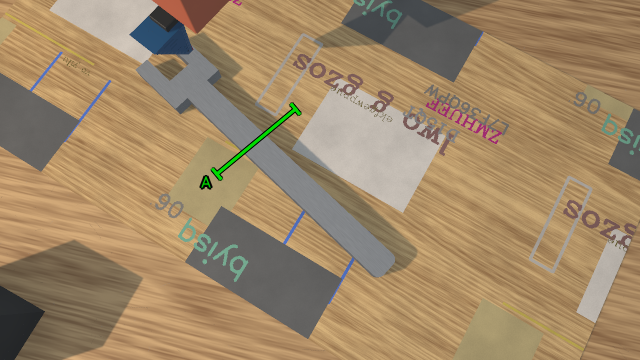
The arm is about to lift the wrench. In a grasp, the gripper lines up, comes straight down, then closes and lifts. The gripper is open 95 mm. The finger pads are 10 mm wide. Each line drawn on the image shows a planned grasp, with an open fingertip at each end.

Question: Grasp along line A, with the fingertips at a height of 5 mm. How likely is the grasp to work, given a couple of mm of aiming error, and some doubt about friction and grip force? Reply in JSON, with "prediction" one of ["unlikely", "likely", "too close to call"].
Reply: {"prediction": "likely"}
